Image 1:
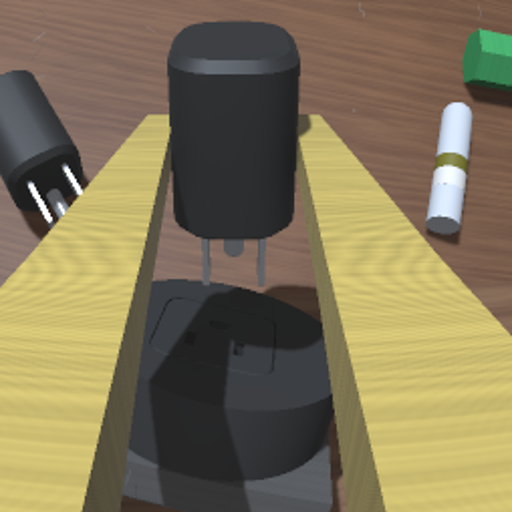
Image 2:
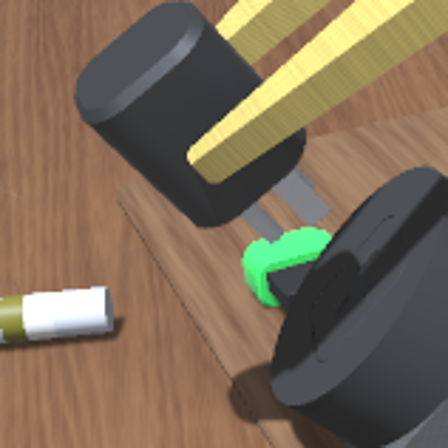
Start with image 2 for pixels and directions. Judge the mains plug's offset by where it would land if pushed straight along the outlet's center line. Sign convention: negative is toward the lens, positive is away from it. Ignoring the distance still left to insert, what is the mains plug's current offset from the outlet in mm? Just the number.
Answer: -1.6
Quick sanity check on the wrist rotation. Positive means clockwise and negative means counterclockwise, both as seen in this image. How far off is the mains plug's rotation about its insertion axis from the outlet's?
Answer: -6.5°
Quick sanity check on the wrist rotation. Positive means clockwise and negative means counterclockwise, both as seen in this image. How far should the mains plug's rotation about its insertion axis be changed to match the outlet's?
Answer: 6.5°
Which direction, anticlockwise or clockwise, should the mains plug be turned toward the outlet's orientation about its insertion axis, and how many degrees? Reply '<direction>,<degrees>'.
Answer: clockwise,6.5
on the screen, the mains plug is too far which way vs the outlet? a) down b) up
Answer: b
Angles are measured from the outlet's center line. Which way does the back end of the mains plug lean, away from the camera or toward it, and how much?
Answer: Toward the camera, 14.8 degrees.
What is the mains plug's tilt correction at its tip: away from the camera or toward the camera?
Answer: The tip needs 14.8° toward the camera.
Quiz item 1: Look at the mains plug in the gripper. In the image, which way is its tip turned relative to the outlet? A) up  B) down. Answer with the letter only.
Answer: B
